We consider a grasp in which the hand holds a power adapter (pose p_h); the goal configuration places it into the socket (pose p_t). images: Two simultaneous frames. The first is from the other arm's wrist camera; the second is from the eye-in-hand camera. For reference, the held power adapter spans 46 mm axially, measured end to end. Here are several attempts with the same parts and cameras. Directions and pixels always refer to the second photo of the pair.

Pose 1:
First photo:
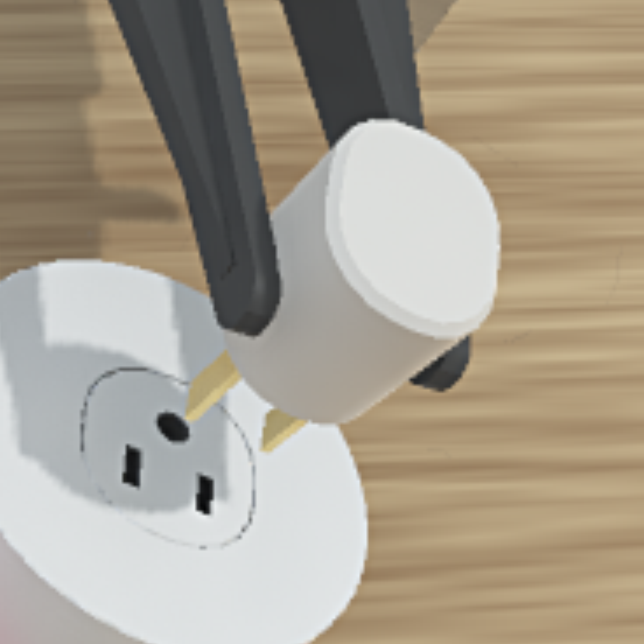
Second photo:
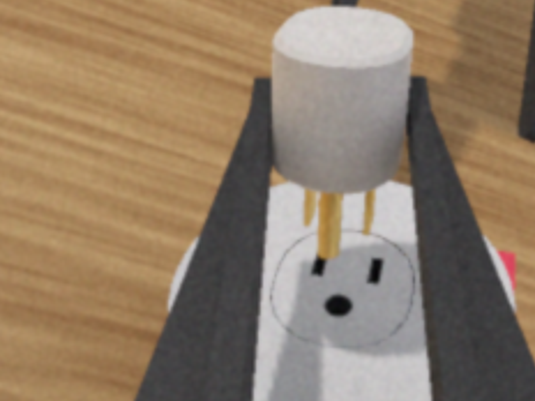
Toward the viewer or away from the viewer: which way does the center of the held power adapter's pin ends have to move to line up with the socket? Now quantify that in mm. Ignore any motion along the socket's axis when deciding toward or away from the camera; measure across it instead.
away, 1 mm
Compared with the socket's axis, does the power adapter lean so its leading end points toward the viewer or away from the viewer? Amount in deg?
toward, 12°

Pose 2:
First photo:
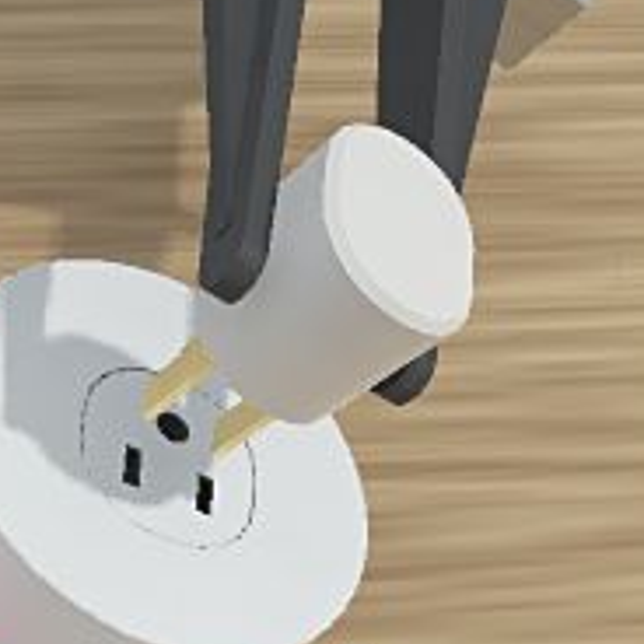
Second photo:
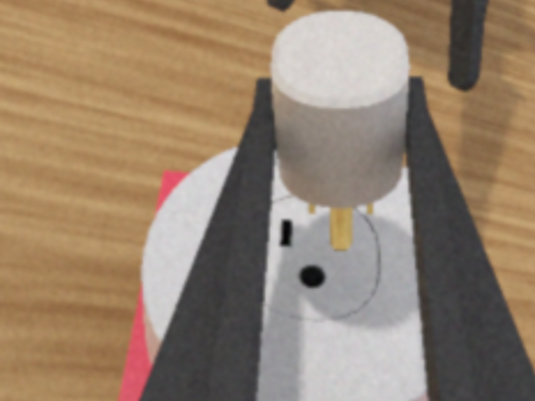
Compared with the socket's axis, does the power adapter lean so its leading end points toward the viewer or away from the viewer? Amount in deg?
toward, 5°

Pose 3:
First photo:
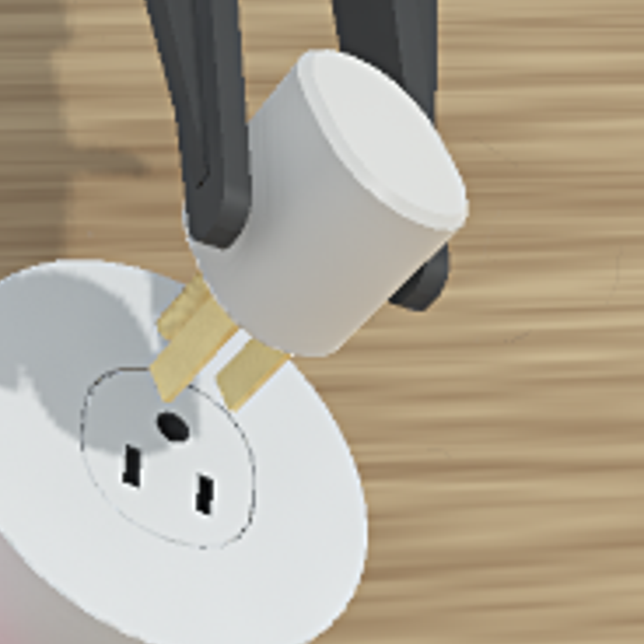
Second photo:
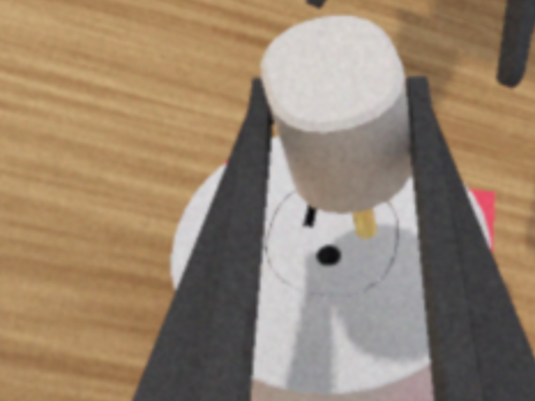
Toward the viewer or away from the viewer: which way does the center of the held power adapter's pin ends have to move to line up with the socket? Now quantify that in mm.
away, 5 mm
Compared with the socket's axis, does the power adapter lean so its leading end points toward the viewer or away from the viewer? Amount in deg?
away, 3°

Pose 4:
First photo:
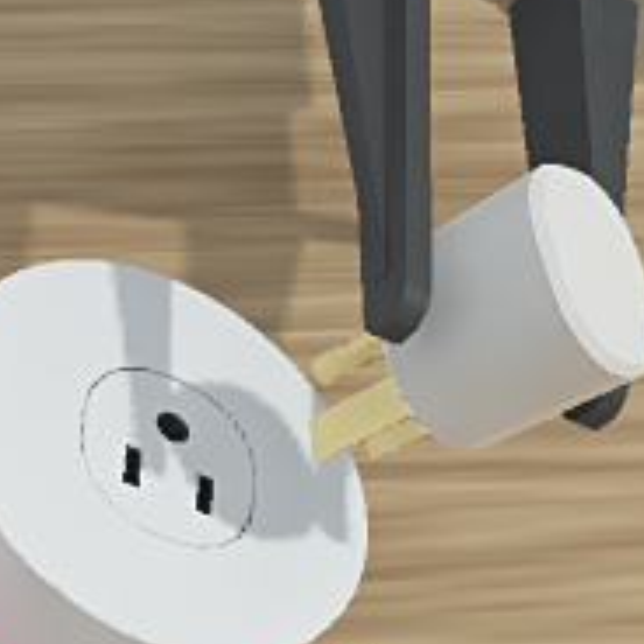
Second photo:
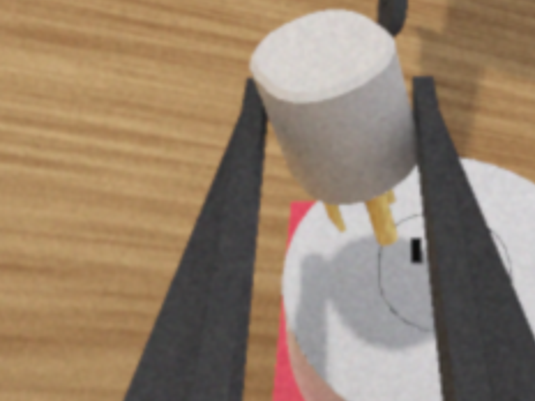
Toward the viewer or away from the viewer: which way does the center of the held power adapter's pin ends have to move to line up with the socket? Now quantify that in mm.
away, 4 mm
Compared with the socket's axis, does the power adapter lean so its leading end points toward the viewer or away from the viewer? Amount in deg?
toward, 6°

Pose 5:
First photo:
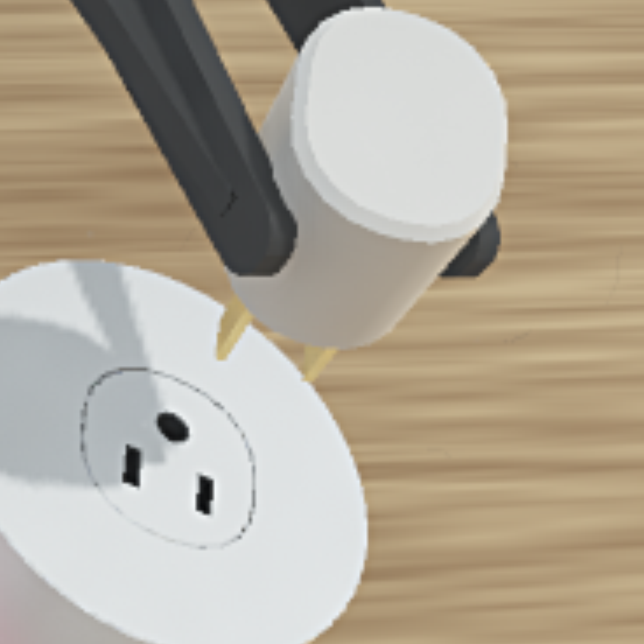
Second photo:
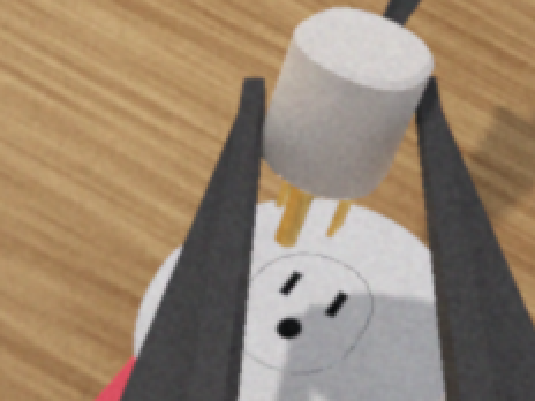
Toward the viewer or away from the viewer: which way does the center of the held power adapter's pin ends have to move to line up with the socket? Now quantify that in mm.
away, 2 mm
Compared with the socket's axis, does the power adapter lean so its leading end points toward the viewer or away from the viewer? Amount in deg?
toward, 7°
